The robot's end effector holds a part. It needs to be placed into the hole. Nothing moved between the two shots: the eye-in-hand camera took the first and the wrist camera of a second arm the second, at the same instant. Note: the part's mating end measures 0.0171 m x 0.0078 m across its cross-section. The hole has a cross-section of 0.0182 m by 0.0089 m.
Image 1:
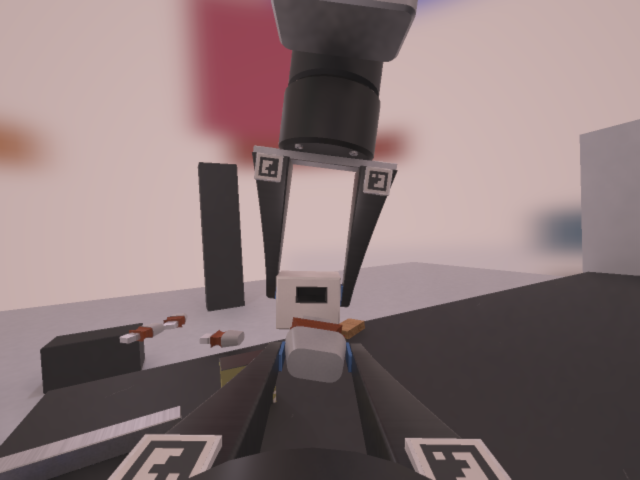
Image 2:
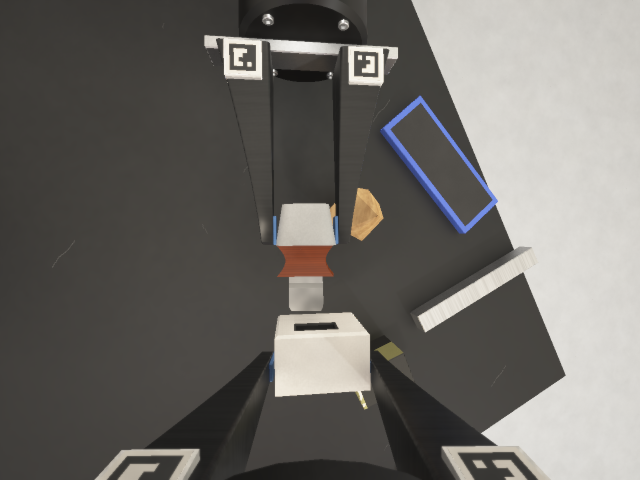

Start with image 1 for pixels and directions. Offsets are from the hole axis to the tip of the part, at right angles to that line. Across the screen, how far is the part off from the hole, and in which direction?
3.7 mm to the right
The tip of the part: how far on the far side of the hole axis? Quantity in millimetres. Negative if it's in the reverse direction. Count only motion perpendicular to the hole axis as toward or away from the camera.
16.3
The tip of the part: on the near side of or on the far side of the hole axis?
Far side
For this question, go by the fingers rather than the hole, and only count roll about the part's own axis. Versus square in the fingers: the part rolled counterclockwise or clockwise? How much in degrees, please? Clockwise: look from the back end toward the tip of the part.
Clockwise, 8°
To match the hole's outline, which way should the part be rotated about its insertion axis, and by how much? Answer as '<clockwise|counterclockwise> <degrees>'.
counterclockwise 8
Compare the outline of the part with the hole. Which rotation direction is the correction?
Counterclockwise
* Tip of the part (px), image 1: (316, 322)
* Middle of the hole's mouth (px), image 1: (311, 295)
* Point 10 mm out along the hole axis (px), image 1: (311, 299)
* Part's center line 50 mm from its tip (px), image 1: (315, 361)
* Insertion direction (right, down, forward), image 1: [-0.01, -0.05, 1.00]
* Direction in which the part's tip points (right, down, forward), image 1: [-0.01, -0.05, 1.00]
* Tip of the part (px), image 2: (306, 309)
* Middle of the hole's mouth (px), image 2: (315, 326)
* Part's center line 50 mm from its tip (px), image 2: (305, 212)
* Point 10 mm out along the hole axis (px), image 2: (315, 304)
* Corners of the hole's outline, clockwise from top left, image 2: (295, 324), (333, 322), (336, 328), (296, 330)
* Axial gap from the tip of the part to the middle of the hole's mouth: 4.0 mm
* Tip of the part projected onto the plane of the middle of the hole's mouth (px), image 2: (306, 316)
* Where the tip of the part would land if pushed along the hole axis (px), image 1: (316, 320)
